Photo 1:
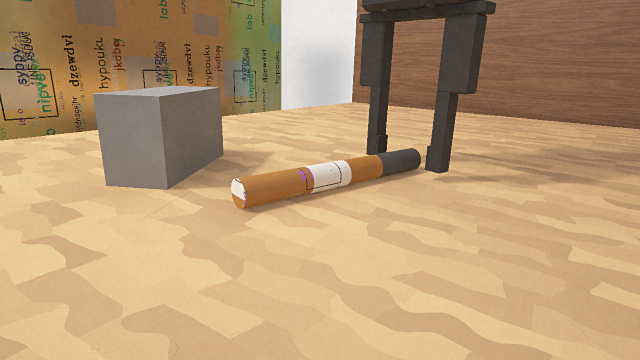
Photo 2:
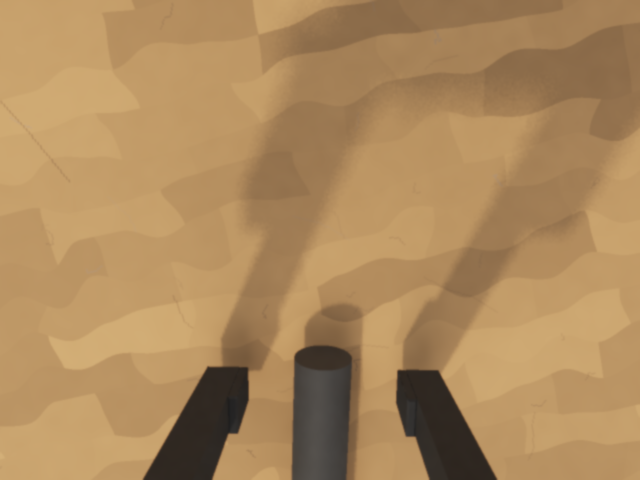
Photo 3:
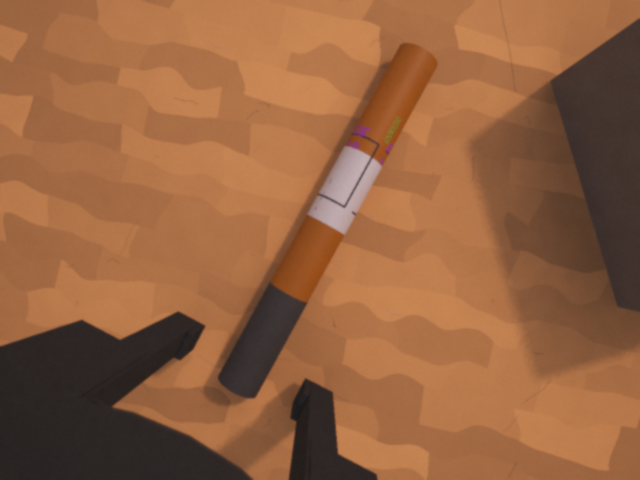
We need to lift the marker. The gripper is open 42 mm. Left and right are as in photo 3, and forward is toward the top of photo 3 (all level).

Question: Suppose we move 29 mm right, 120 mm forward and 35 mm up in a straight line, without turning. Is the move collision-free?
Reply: Yes.
